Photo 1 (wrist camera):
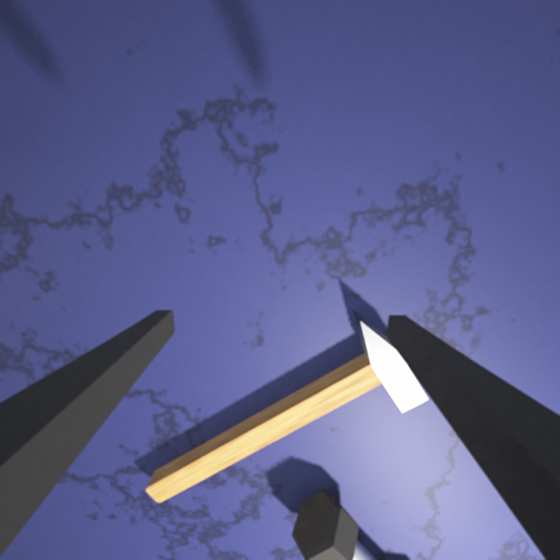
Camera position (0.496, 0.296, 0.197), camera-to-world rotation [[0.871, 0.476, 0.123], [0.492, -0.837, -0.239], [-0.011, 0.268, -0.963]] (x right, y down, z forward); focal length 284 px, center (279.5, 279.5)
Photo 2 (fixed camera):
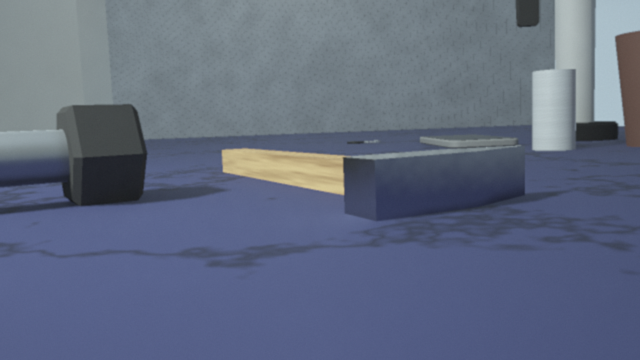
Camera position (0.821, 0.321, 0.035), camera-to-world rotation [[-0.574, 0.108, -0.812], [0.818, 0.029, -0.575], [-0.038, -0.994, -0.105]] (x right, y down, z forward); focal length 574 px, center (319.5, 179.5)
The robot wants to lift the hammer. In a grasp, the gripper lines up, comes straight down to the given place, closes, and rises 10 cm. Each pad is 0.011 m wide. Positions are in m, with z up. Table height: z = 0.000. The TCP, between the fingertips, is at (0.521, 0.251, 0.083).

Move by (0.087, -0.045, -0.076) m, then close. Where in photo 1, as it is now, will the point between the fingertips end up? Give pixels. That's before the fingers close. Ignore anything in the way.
(351, 380)

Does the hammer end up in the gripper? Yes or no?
No
